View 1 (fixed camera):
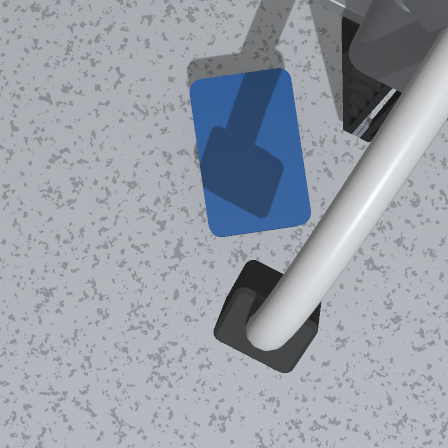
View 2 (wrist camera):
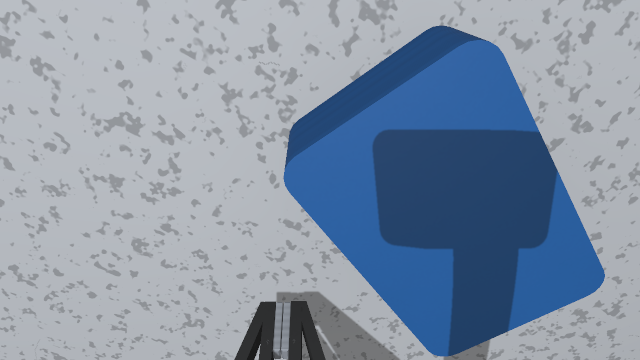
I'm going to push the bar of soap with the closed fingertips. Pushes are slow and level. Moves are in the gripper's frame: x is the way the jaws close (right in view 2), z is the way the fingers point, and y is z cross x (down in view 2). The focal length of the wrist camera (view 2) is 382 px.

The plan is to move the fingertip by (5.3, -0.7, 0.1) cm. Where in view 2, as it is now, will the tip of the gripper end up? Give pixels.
(457, 284)

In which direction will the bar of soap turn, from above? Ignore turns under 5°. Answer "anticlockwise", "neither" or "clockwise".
anticlockwise

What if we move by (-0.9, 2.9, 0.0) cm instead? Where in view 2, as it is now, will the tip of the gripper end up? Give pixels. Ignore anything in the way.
(264, 354)
